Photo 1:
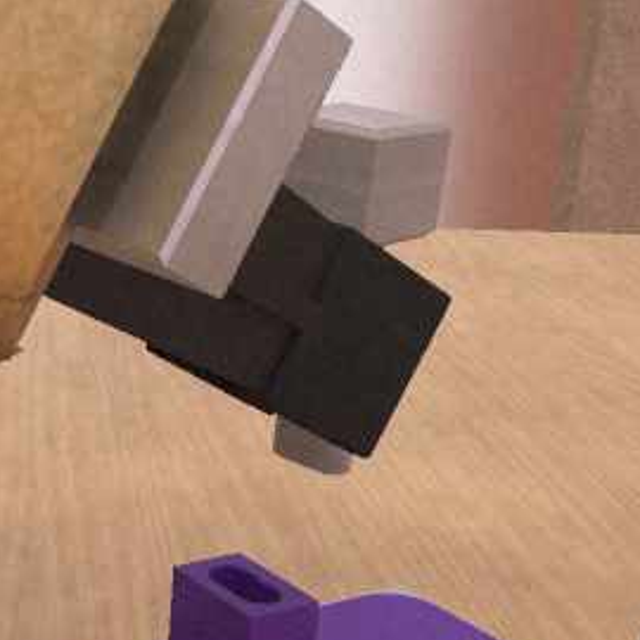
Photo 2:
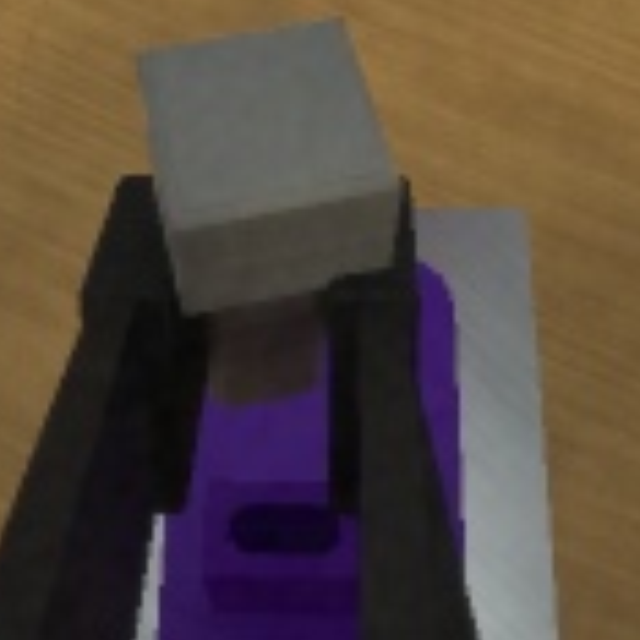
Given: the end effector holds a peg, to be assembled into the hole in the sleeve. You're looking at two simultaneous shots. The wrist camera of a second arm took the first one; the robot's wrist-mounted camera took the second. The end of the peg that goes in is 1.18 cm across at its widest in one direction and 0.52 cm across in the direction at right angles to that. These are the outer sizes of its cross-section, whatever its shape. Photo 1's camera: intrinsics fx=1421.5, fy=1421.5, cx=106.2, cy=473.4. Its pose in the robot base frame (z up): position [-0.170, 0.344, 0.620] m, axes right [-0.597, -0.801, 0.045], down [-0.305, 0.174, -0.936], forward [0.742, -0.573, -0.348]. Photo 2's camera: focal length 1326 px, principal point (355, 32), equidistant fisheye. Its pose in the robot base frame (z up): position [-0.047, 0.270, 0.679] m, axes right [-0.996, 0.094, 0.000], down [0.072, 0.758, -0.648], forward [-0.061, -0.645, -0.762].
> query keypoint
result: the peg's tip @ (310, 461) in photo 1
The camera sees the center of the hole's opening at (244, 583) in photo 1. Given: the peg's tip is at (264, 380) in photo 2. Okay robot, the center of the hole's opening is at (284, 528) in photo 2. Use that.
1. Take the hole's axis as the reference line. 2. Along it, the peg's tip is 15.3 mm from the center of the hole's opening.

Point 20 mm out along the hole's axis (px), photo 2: (274, 460)
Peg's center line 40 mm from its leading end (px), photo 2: (263, 155)
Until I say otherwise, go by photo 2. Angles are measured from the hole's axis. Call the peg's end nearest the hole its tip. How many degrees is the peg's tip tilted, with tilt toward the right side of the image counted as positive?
-3°
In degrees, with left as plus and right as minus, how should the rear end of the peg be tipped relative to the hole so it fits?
+3°
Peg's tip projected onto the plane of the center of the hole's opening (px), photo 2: (272, 438)
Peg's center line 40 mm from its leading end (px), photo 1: (352, 163)
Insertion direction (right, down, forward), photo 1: [-0.05, 0.94, 0.35]
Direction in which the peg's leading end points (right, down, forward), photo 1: [-0.07, 0.92, 0.39]
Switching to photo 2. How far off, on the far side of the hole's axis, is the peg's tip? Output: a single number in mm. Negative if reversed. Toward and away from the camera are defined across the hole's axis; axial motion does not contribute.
+10.8
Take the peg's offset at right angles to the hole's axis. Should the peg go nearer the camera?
Yes
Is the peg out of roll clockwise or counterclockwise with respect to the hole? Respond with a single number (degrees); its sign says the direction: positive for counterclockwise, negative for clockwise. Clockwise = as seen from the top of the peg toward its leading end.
+15
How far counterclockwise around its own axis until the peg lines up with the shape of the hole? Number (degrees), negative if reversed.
-15
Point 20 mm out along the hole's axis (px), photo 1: (257, 442)
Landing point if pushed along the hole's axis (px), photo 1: (300, 565)
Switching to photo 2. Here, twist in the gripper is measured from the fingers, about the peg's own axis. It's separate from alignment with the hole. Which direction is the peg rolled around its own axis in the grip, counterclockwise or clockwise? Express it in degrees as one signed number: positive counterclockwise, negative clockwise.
+15
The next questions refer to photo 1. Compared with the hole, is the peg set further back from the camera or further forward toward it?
Further back
